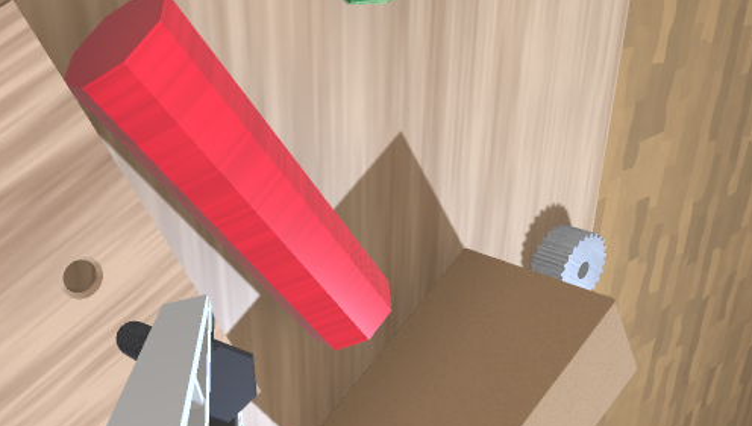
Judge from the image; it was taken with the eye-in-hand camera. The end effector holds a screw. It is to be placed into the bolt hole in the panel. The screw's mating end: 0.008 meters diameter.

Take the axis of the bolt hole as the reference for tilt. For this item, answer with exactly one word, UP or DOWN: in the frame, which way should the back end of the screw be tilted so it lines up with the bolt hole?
DOWN
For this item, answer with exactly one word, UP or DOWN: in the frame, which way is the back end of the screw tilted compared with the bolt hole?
UP
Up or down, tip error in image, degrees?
Down 14°
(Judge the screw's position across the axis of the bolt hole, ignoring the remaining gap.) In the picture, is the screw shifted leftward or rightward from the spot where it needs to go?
It's shifted leftward.
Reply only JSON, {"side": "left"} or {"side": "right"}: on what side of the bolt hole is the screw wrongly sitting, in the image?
{"side": "left"}
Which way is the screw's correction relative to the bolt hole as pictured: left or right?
Right
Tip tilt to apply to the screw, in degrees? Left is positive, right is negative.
+5°
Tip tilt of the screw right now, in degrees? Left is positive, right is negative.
-5°
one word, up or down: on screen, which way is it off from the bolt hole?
down
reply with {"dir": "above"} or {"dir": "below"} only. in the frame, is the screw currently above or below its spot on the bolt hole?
{"dir": "below"}
